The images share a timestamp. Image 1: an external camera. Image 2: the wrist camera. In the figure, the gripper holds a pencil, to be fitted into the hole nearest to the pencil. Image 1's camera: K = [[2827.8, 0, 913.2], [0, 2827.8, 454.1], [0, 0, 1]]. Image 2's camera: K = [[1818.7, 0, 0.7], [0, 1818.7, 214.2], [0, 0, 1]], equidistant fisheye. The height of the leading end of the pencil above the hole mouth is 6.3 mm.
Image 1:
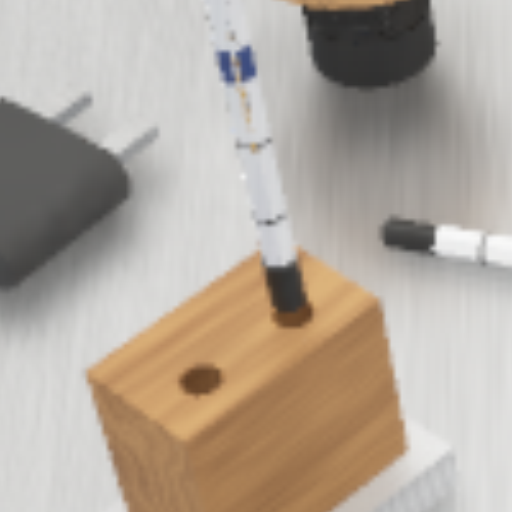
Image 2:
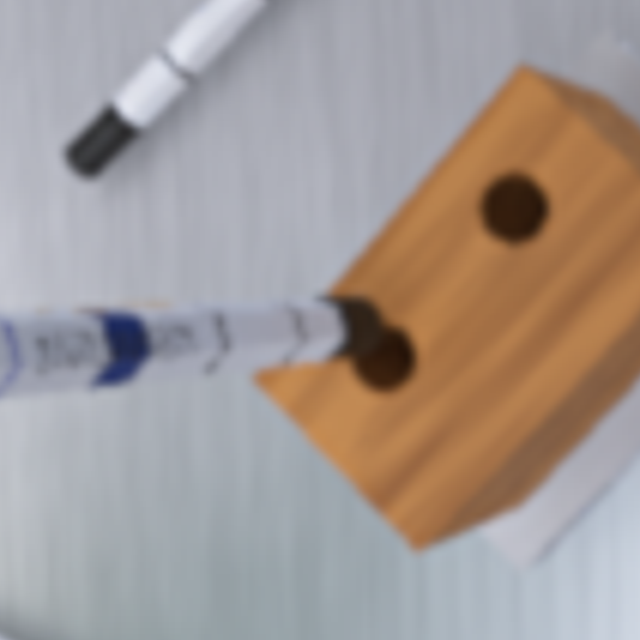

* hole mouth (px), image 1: x=292, y=313
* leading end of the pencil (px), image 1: x=289, y=303
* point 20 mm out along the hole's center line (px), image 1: x=276, y=239
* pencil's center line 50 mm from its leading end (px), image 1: x=246, y=108
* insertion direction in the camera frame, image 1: [0.00, 0.68, 0.73]
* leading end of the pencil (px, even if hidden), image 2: x=358, y=325
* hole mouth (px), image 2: x=383, y=357
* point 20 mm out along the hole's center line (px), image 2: x=319, y=366
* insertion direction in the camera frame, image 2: [0.53, 0.03, 0.85]
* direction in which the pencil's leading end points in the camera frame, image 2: [0.53, 0.03, 0.85]
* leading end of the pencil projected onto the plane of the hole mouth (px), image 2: x=377, y=324
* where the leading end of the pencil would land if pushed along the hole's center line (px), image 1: x=294, y=326

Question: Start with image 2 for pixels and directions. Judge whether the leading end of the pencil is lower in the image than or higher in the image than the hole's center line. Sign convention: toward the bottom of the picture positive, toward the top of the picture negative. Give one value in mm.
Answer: -4

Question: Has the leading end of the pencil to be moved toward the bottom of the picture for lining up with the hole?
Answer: yes

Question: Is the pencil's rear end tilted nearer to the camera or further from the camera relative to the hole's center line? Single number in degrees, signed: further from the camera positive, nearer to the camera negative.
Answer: 0

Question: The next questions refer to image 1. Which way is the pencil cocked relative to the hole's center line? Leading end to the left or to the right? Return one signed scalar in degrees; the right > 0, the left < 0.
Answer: 0
